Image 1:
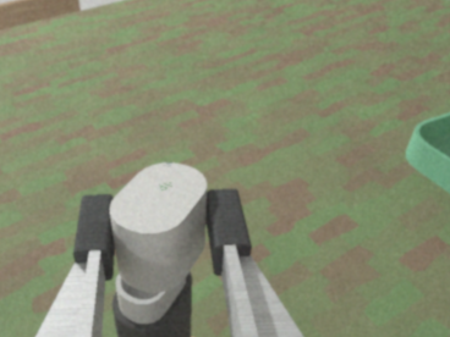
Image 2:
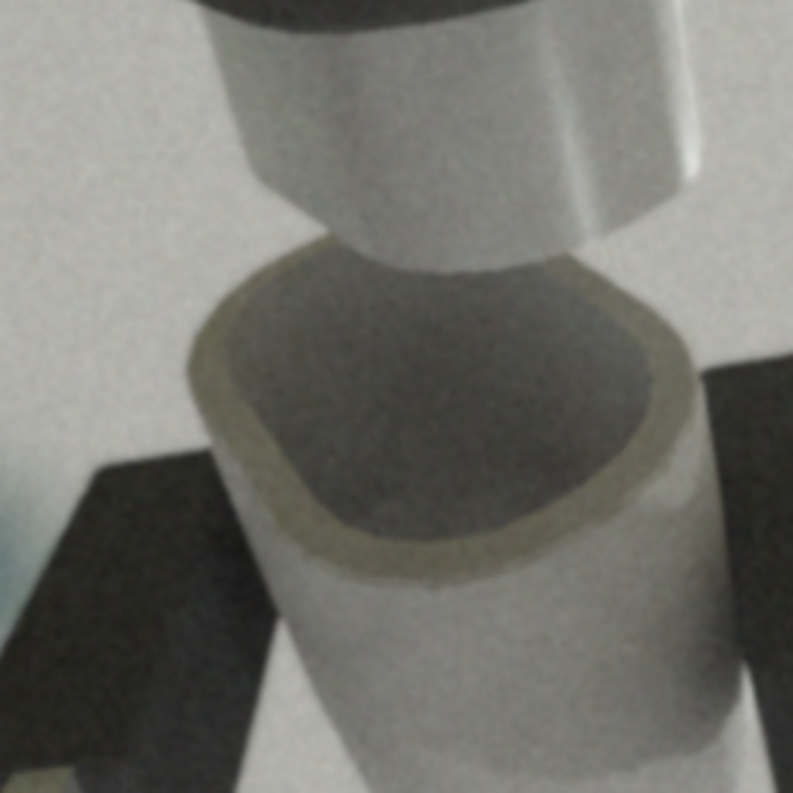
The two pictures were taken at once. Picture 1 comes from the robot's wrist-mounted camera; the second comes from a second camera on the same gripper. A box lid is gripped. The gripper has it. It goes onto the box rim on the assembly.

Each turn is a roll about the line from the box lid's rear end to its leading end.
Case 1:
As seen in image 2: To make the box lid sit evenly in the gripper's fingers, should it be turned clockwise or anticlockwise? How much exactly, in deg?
clockwise, 31.5°
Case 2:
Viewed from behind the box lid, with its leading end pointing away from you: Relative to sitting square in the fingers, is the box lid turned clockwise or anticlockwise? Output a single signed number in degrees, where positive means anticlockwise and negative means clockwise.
-31.5
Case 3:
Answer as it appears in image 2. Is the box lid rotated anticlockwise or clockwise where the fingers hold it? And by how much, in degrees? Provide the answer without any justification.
anticlockwise, 31.5°
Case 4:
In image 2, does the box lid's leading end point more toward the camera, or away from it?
toward
